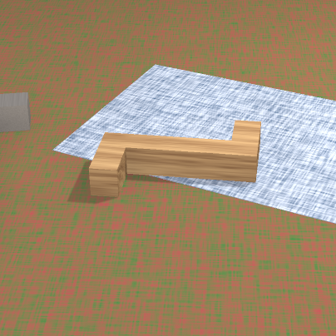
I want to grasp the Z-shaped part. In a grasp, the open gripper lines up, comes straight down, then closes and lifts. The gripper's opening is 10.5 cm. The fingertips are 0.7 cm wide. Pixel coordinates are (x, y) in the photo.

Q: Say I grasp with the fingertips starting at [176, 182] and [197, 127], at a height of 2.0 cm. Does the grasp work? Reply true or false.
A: true
